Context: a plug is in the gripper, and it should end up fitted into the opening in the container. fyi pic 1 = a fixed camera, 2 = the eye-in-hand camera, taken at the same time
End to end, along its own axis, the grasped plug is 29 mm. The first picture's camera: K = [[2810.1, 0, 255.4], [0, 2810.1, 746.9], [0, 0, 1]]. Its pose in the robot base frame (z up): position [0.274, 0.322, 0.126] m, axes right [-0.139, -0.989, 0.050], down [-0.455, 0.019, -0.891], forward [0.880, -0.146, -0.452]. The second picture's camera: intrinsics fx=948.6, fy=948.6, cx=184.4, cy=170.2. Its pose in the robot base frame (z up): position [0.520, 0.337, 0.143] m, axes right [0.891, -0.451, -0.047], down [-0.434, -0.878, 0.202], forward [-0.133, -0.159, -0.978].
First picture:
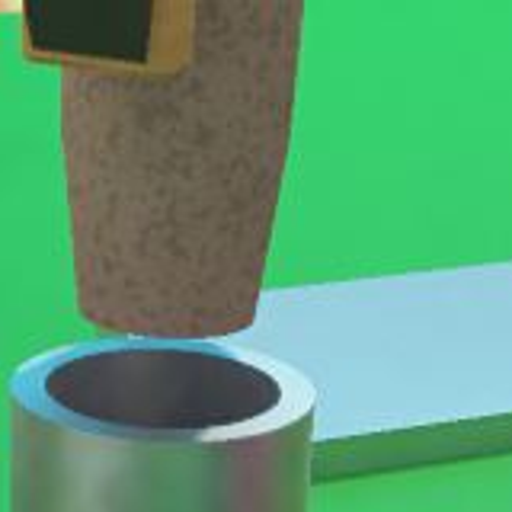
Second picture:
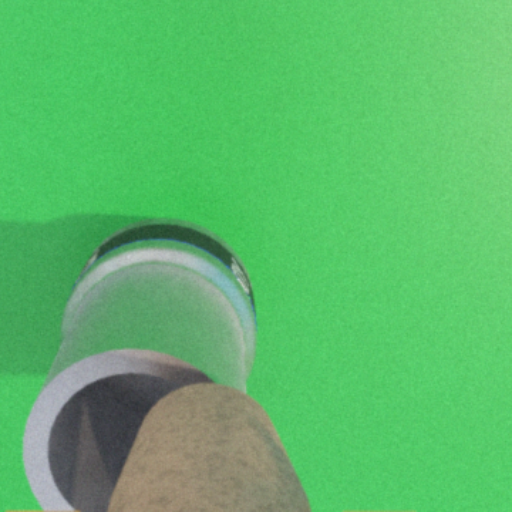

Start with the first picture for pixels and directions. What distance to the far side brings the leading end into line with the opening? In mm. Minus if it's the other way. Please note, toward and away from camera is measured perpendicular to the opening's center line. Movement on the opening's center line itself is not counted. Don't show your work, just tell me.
-8

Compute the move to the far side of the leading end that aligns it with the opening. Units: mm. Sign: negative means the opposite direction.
-8

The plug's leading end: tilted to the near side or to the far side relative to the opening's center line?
Near side

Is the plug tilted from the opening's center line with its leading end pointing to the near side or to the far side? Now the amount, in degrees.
2° to the near side

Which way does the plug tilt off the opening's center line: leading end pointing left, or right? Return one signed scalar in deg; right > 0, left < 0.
-1
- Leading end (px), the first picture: (166, 313)
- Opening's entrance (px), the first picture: (163, 387)
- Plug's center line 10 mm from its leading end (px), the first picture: (172, 193)
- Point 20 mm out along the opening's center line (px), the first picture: (172, 142)
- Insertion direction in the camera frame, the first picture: [-0.05, 0.89, 0.45]
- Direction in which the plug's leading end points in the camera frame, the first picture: [-0.06, 0.90, 0.42]
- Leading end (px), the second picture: (207, 448)
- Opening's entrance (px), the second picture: (134, 455)
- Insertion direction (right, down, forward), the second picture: [0.05, -0.20, 0.98]
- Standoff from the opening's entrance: 3 mm
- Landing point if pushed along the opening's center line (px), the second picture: (208, 433)
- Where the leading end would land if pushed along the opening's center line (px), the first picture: (165, 353)

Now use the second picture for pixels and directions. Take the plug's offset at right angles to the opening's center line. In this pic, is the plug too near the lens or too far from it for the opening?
Too near

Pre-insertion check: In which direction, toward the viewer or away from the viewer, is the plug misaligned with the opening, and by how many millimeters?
Toward the viewer, 4 mm
